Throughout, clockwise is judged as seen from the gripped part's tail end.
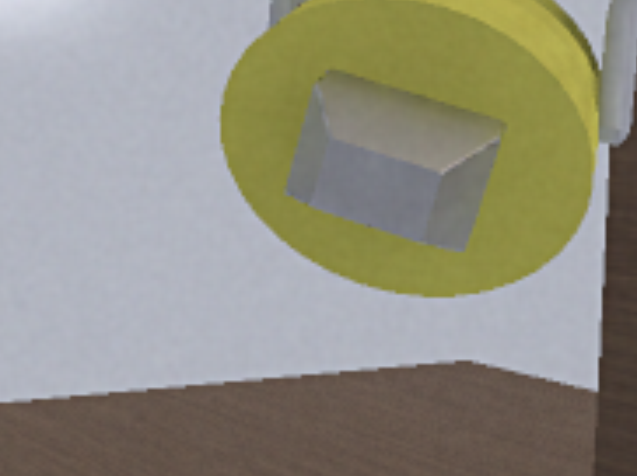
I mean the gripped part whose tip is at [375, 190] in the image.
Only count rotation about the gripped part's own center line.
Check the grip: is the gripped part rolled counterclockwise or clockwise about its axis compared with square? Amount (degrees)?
Counterclockwise, 16°
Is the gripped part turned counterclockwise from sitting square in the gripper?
Yes
